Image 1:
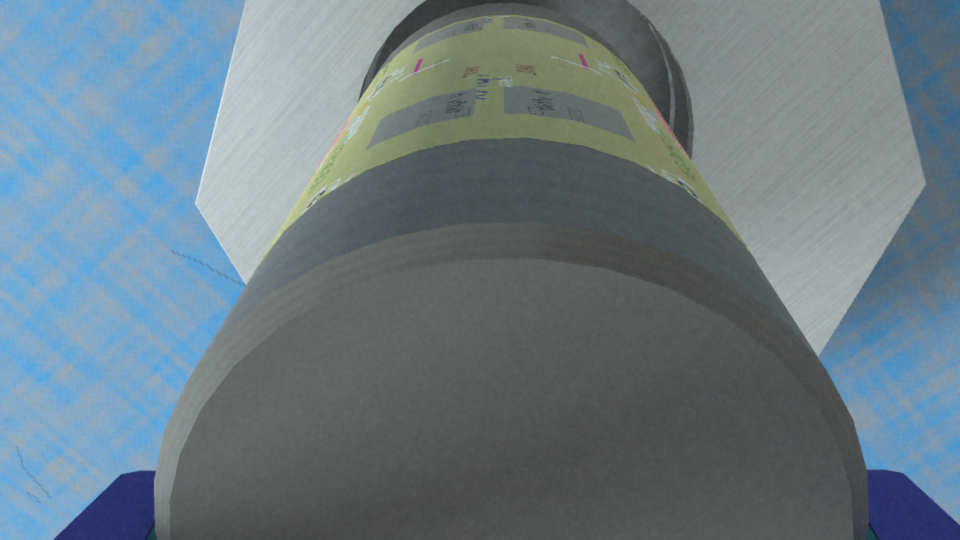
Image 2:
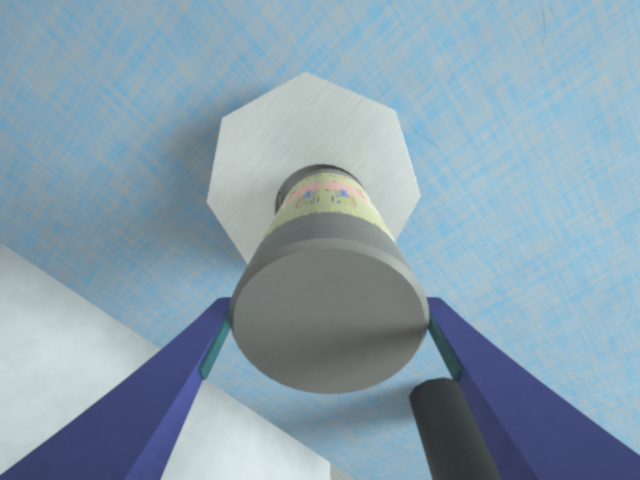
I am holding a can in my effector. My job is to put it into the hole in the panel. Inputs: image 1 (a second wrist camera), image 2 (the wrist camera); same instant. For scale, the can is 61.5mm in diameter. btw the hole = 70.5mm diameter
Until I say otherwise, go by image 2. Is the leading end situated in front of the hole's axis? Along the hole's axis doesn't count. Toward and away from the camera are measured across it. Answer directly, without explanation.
yes
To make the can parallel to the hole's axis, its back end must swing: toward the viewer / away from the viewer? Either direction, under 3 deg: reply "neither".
neither
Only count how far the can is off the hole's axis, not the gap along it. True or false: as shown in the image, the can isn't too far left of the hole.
True
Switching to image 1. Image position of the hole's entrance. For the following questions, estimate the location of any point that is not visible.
(523, 146)
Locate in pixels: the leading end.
(504, 154)
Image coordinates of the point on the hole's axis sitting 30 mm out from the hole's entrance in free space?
(527, 195)
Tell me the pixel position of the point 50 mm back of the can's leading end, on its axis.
(505, 248)
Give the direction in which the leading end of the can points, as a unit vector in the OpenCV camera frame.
[0.02, -0.42, 0.91]
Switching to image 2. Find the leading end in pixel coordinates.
(326, 211)
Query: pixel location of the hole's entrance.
(321, 213)
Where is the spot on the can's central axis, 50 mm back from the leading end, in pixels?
(327, 239)
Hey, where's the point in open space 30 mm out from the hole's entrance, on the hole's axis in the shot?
(320, 228)
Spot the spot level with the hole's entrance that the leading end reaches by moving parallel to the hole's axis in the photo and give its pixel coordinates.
(326, 211)
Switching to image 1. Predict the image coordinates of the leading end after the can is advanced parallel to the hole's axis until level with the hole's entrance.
(504, 153)
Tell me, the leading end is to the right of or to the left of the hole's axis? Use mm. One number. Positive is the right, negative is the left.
-4.0
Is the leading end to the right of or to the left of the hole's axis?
left
